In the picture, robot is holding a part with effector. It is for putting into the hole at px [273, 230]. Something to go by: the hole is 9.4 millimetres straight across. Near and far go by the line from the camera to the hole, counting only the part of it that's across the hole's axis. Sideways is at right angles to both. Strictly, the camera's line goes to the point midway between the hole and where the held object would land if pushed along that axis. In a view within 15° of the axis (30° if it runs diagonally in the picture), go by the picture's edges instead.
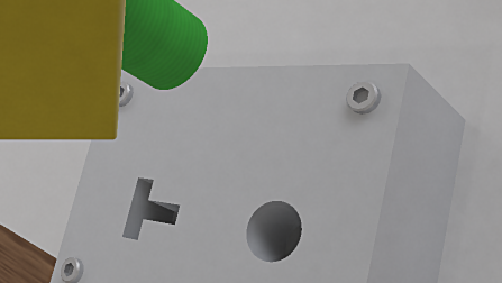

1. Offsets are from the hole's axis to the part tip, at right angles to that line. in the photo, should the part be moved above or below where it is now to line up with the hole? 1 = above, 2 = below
2
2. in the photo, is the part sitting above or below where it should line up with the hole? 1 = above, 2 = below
1
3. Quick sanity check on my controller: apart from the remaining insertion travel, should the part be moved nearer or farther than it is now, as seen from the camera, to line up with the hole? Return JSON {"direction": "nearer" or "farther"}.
{"direction": "farther"}
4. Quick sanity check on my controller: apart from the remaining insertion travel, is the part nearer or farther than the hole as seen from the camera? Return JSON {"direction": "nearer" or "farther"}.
{"direction": "nearer"}
